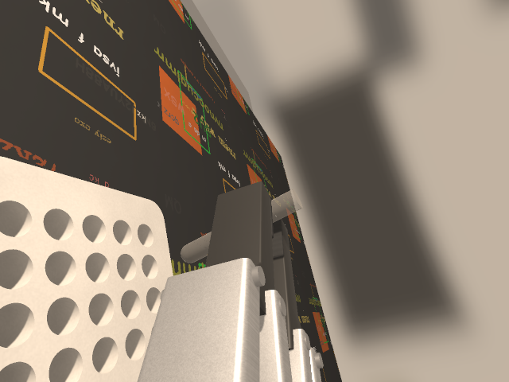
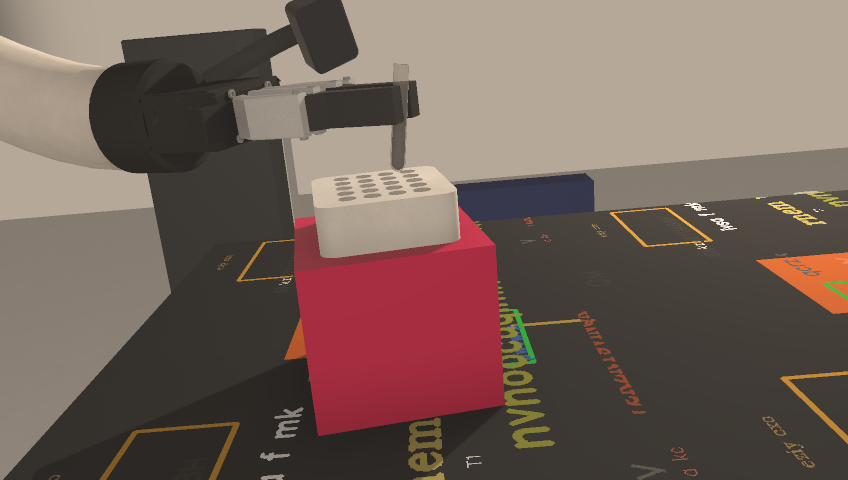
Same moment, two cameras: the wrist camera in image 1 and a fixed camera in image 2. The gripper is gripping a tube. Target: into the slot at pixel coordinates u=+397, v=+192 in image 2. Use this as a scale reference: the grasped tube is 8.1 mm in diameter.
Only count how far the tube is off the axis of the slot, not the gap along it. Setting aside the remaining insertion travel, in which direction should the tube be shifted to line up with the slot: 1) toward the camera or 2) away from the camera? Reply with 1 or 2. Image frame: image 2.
2
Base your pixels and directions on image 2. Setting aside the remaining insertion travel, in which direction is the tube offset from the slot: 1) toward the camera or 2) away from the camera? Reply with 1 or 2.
1
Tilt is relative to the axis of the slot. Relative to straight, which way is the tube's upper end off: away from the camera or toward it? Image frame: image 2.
Its upper end is off away from the camera.
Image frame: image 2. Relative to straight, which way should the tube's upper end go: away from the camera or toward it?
Its upper end should go toward the camera.
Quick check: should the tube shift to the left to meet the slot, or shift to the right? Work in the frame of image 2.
It should shift to the left.
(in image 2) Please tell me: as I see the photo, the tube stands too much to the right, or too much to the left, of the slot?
Too much to the right
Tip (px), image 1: (183, 257)
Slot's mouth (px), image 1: (150, 266)
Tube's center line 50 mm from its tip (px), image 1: (285, 204)
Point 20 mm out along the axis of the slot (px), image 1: (190, 253)
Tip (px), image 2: (397, 171)
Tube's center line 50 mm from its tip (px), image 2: (400, 74)
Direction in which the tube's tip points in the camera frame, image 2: [-0.04, 0.98, 0.22]
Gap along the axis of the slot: 12.8 mm
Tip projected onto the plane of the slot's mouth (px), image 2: (399, 194)
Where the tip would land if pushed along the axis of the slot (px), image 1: (158, 264)
